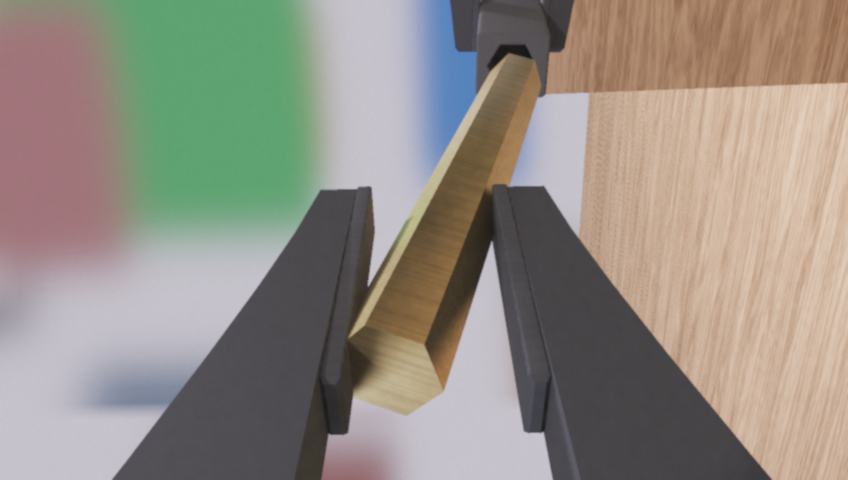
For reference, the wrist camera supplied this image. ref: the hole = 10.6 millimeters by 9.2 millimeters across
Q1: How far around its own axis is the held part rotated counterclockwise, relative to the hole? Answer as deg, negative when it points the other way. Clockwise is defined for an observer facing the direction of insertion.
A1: -12
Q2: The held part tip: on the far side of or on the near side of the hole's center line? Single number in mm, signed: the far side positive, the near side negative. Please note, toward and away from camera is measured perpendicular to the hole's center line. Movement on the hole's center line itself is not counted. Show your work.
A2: Leading end at (515, 78), hole at (512, 66)
Gap along the axis ≈ 18.3 mm
Pushed straight in, it lands at (513, 52)
Its miss has a component of 14.0 px to the near side
Scale that way ≈ 4.62 px/mm
Offset = 14.0 / 4.62 = 3.0 mm
So: -3.0
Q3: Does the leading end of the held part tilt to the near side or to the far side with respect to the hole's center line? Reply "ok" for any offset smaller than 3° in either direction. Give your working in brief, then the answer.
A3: Leading end at (515, 78)
50 mm back along its center line: (461, 202)
If it were straight, that would be at (526, 209)
The difference has a component of 9.9 px to the near side
At about 7.17 px/mm, that's 9.9 / 7.17 = 1.4 mm
Its back end leans asin(1.4 / 50) = 2° that way, so its leading end points to the far side
So: ok
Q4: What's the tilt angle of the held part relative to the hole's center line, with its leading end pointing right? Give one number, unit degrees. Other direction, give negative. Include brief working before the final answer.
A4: Leading end at (515, 78)
50 mm back along its center line: (461, 202)
If it were straight, that would be at (526, 209)
The difference has a component of 64.2 px left
At about 8.25 px/mm, that's 64.2 / 8.25 = 7.8 mm
Its back end leans asin(7.8 / 50) = 9° that way, so its leading end points right
So: 9
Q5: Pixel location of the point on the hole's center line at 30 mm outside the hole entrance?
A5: (515, 117)
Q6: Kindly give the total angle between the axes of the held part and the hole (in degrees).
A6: 9°
